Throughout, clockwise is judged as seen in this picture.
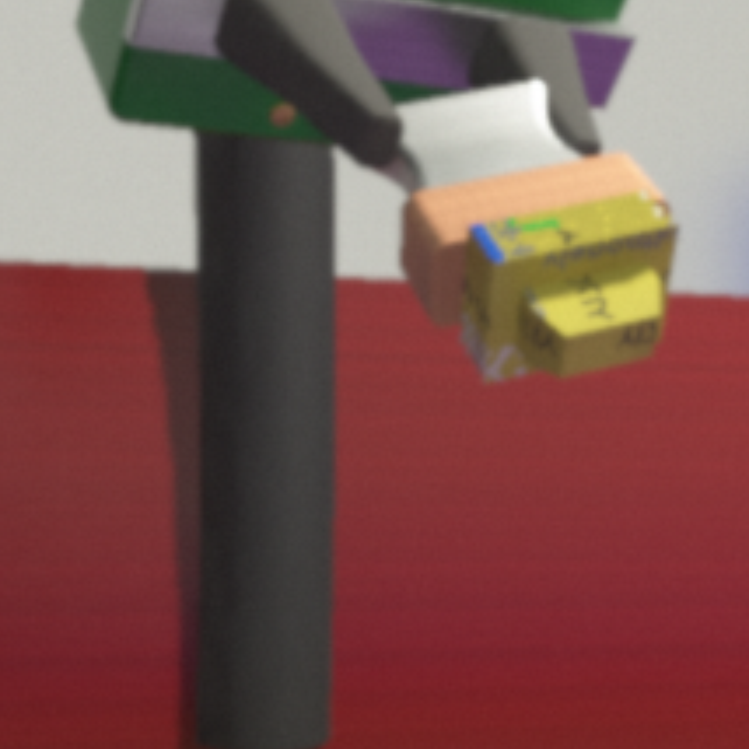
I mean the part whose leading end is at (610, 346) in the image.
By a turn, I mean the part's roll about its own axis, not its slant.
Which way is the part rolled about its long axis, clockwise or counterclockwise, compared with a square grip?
Counterclockwise

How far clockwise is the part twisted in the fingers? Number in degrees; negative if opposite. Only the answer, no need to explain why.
-19
